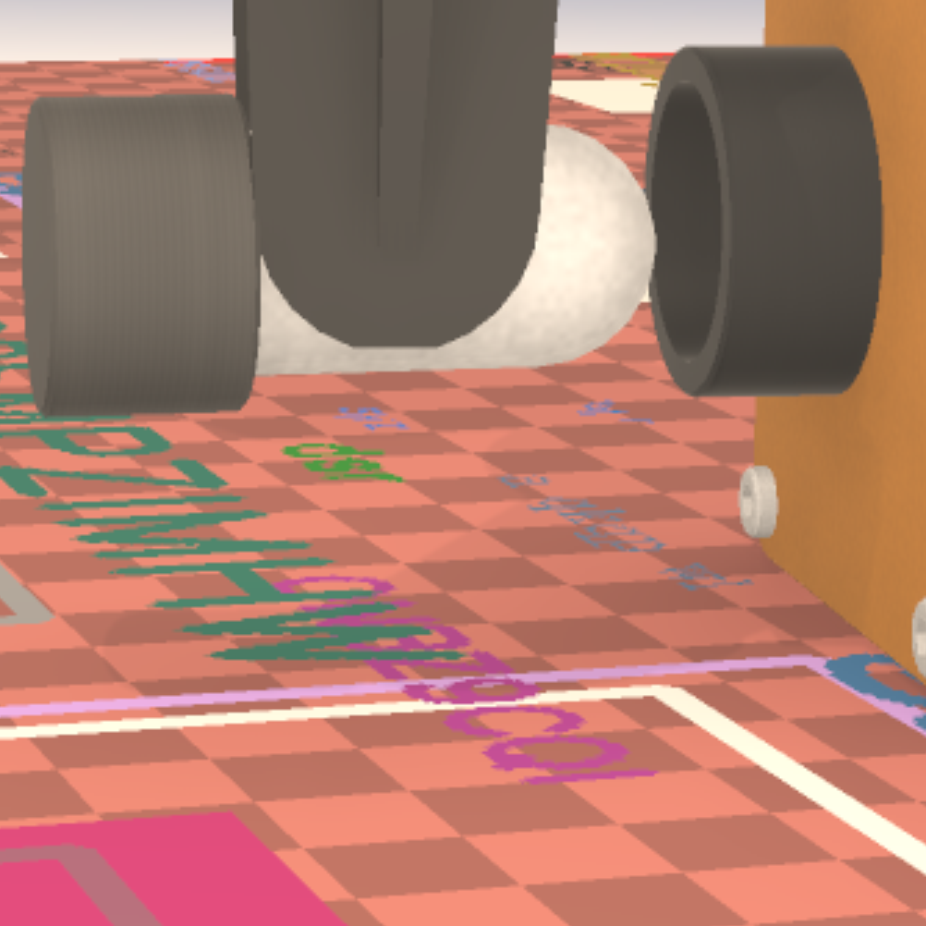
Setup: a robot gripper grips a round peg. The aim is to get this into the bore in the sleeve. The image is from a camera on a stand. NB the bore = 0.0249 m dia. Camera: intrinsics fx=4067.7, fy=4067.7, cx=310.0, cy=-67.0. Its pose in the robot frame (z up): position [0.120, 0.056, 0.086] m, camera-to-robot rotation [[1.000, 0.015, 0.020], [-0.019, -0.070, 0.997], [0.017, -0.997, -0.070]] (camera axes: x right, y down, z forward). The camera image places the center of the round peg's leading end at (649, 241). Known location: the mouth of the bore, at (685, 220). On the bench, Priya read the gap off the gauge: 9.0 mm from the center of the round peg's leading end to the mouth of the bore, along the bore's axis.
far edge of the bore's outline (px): (651, 221)
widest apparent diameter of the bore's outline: 281 px
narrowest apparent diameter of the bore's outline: 71 px
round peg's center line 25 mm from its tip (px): (352, 248)
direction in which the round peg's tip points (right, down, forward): [0.99, -0.01, 0.16]
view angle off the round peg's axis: 76°
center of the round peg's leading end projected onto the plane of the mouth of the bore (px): (754, 240)

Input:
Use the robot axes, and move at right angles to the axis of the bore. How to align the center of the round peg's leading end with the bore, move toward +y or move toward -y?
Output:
+y

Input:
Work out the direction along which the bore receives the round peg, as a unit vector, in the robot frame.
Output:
[0.99, 0.14, 0.00]

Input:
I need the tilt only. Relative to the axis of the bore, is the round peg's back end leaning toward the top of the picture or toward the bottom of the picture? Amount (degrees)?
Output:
down, 1°

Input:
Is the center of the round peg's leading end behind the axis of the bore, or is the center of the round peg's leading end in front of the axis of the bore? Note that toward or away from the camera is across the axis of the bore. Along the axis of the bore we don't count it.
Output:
in front
